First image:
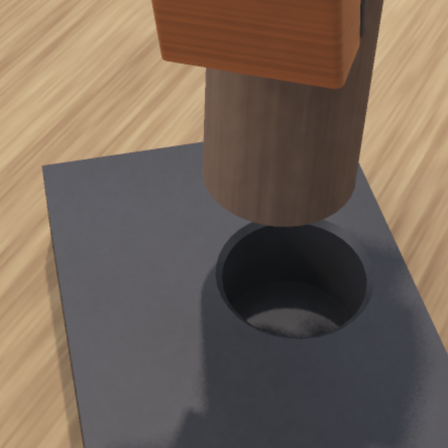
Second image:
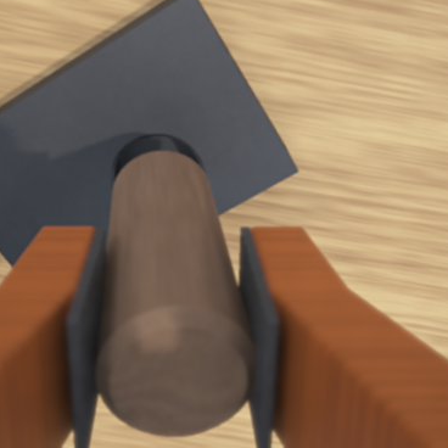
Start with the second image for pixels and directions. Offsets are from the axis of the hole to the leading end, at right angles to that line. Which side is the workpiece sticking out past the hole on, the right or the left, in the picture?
right
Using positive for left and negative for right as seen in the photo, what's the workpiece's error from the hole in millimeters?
-1.1 mm
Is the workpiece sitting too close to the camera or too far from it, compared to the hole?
Too close
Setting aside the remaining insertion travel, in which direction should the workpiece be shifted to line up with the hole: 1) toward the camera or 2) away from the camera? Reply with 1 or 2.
2
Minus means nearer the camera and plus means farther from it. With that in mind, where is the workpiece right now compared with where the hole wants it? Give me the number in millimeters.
-4.3 mm
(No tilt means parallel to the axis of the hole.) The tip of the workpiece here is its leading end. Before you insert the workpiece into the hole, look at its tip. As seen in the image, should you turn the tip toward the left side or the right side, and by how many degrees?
The right side, 3 degrees
